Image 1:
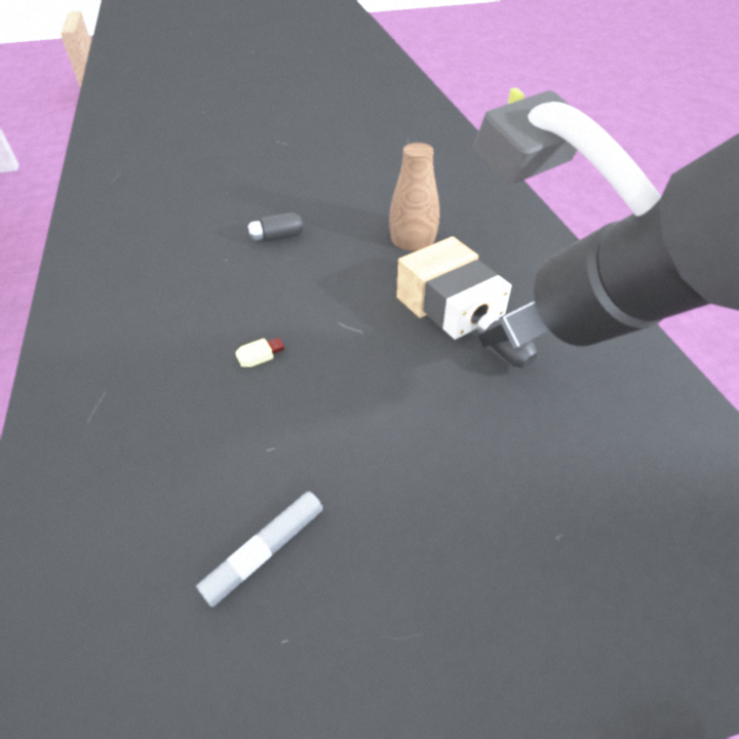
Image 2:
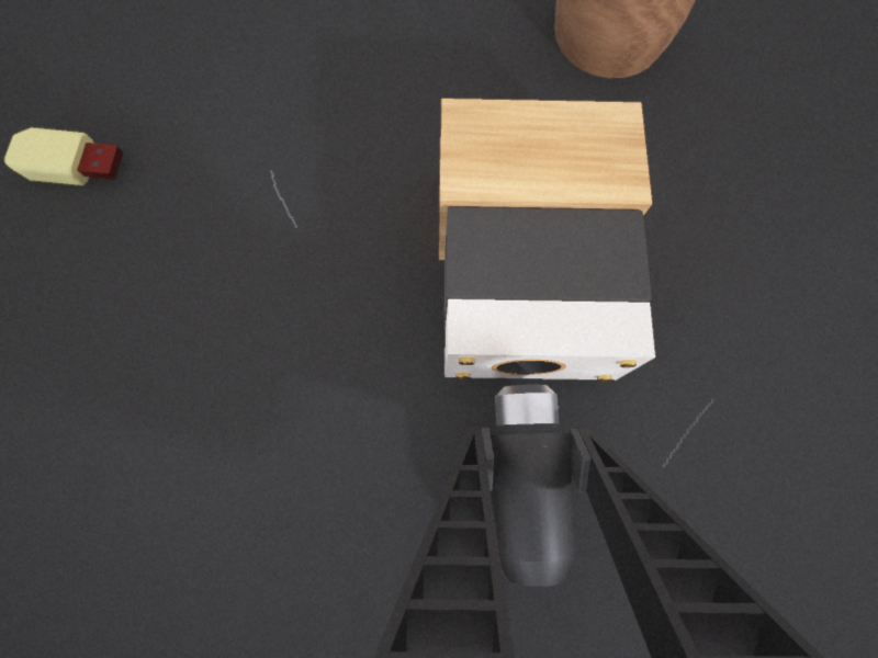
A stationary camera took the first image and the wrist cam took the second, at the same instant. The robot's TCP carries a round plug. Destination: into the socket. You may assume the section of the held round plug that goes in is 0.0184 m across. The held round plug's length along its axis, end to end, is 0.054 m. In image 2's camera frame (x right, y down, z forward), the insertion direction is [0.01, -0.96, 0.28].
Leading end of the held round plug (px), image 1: (482, 320)
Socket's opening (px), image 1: (479, 313)
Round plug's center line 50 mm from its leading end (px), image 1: (526, 357)
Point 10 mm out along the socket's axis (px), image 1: (487, 320)
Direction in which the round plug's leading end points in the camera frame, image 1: [-0.58, -0.64, 0.50]
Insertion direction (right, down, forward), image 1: [-0.55, -0.61, 0.57]
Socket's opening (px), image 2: (528, 367)
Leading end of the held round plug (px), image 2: (525, 386)
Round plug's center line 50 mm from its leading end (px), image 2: (535, 564)
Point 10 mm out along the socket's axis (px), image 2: (529, 401)
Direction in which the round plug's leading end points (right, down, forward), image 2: [-0.02, -0.98, 0.21]
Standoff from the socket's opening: 5.2 mm
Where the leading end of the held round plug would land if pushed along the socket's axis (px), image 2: (524, 369)
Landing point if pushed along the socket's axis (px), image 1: (478, 316)

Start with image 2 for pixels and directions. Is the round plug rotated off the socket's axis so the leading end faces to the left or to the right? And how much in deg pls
Left, 1 degree

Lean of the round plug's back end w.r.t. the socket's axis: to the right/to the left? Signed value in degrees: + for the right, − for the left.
+1

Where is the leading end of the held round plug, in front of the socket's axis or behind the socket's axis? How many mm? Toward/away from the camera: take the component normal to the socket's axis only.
Behind, 3.2 mm

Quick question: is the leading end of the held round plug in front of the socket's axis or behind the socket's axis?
Behind

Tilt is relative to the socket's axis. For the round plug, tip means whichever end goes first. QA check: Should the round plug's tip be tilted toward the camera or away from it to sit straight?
The tip should be tilted 4° away from the camera.

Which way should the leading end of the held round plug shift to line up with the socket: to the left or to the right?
Right

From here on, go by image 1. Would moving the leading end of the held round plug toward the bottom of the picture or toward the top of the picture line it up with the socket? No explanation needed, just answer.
Up
